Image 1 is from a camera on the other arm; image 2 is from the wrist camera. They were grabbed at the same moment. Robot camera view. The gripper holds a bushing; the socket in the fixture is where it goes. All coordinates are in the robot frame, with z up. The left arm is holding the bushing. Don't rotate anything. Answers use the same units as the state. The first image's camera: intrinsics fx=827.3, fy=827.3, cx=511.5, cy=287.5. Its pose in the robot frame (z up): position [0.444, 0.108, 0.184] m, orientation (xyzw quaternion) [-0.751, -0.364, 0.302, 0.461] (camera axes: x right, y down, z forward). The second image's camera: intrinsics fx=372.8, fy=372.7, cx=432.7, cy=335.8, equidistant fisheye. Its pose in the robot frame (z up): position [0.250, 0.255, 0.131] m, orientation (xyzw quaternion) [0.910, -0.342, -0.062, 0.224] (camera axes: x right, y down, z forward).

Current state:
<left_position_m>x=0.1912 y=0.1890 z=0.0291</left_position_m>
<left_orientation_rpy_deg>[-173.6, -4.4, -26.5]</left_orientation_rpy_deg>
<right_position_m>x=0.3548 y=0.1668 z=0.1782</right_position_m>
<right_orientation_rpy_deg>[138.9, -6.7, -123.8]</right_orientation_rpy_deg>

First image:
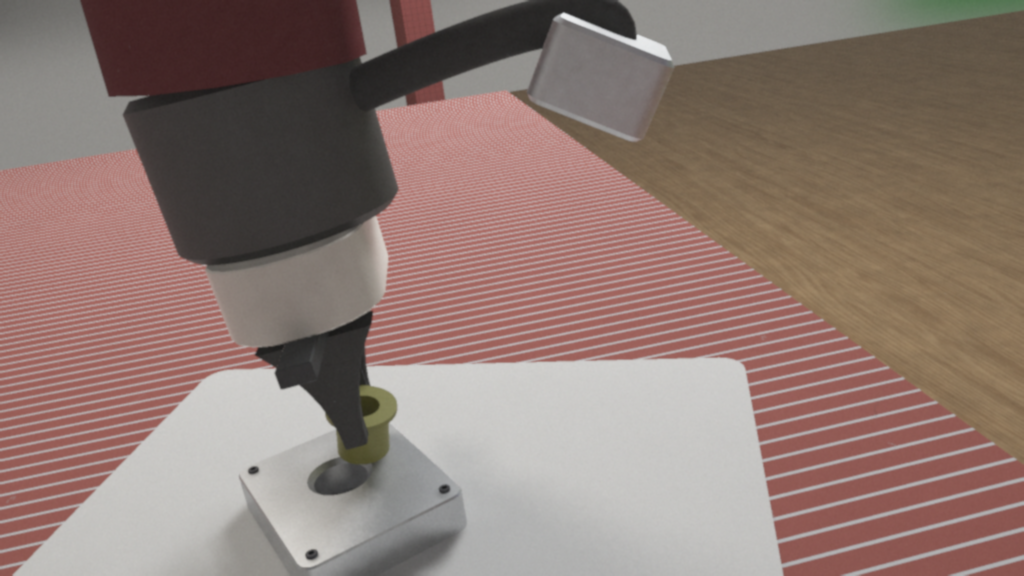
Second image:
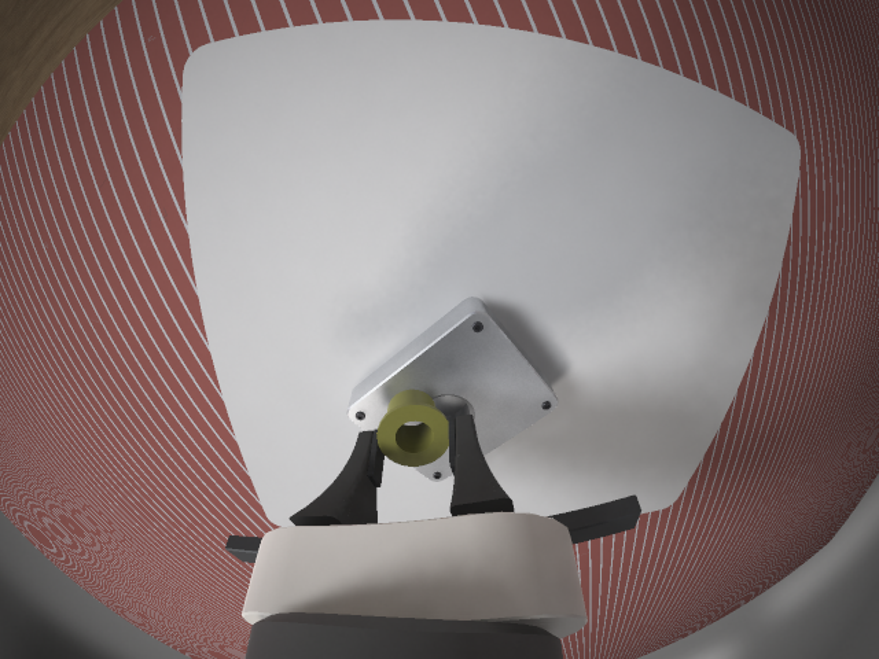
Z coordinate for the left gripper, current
0.0291 m

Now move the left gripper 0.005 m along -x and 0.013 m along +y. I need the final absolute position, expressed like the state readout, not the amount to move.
x=0.1862 y=0.2020 z=0.0291

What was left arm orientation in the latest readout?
[-173.6, -4.4, -26.5]
